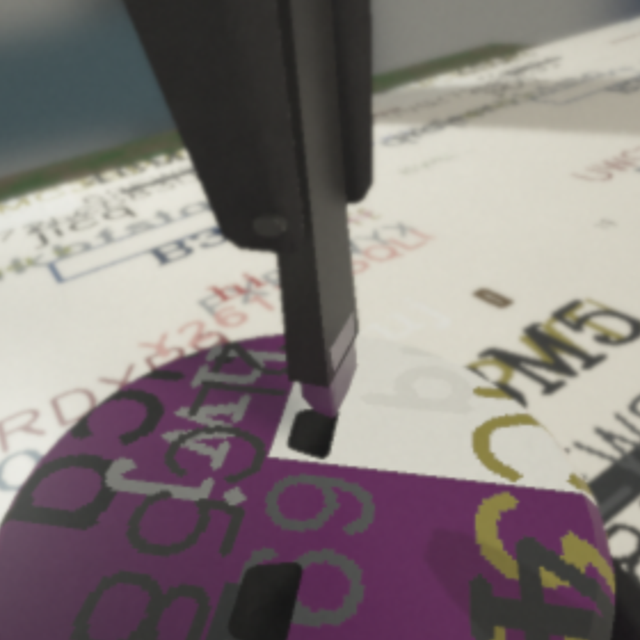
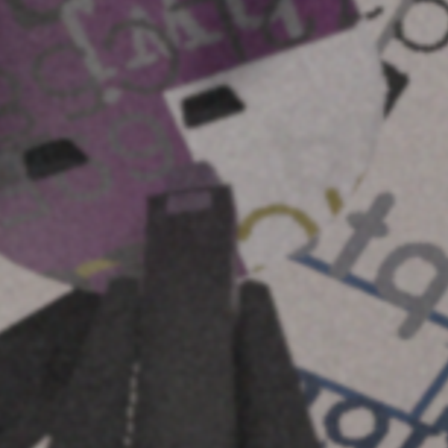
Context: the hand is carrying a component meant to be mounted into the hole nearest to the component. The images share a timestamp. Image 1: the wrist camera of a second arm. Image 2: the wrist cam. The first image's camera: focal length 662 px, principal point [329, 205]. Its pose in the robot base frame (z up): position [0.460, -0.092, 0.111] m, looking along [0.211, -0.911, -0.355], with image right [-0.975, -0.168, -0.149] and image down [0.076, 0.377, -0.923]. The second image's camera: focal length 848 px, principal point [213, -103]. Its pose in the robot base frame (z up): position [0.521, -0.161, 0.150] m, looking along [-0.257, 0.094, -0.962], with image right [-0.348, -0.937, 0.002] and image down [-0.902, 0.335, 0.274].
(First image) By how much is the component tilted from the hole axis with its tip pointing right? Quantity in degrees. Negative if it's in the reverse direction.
4

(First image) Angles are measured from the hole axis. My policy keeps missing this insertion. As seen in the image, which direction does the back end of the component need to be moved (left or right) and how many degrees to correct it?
Right, 4 degrees

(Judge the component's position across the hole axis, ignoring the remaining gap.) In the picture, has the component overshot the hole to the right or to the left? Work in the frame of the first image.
It has overshot to the right.

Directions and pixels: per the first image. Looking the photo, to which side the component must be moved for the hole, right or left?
Left

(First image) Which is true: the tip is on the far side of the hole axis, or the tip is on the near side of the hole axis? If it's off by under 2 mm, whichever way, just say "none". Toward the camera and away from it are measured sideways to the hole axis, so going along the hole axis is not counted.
near side

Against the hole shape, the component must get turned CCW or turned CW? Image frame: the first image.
CCW

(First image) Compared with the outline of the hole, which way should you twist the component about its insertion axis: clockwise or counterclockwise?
Twist it counterclockwise.
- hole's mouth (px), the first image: [312, 430]
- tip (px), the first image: [330, 399]
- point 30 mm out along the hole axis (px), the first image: [304, 145]
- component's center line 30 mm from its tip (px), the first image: [297, 76]
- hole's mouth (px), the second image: [210, 105]
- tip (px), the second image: [193, 171]
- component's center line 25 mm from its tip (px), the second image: [188, 384]
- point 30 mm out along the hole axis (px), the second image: [228, 347]
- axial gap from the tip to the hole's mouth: 6.6 mm
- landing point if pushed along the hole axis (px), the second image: [192, 130]
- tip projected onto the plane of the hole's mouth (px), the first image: [330, 454]
